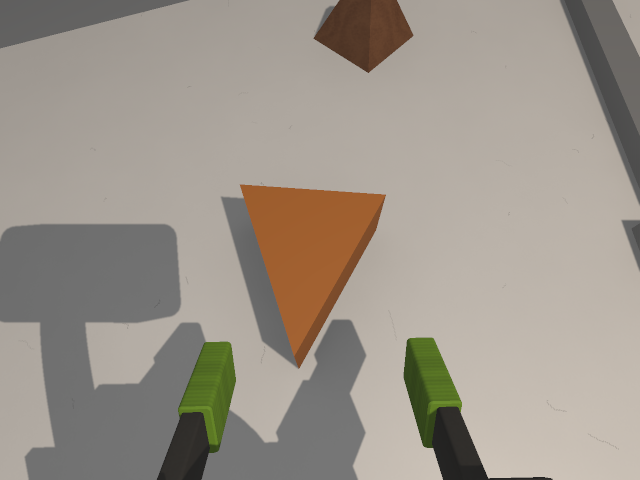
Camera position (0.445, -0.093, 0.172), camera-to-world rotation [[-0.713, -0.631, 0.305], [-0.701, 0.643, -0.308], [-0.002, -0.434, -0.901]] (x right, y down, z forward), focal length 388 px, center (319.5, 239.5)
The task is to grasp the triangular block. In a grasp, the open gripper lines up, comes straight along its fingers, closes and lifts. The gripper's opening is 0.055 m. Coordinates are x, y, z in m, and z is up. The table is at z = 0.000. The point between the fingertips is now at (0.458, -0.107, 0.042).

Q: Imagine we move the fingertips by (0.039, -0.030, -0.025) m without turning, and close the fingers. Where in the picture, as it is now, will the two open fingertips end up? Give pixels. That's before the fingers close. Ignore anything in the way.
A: (241, 253) and (367, 251)

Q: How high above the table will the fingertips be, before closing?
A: 0.017 m

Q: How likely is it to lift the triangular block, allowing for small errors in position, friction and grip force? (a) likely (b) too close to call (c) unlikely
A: a
